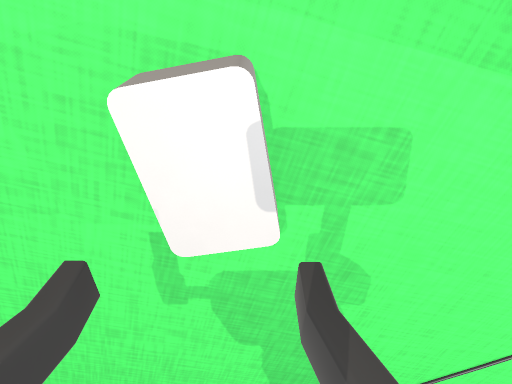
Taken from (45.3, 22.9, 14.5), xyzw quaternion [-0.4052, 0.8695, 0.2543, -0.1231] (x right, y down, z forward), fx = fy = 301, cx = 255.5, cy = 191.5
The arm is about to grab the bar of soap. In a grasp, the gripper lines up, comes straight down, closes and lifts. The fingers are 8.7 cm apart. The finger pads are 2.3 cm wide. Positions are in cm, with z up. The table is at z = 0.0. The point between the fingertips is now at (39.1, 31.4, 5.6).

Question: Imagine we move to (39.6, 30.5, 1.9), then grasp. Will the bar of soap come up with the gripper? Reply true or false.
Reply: true
